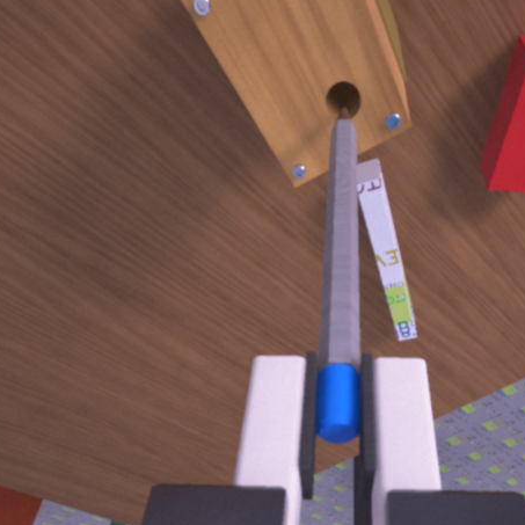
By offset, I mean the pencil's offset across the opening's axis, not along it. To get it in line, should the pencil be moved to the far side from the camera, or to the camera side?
To the camera side, 1.3 mm.

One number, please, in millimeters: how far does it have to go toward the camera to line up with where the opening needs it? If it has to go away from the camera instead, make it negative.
+1.3 mm

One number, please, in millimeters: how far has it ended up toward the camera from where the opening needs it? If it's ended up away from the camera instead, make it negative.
-1.3 mm
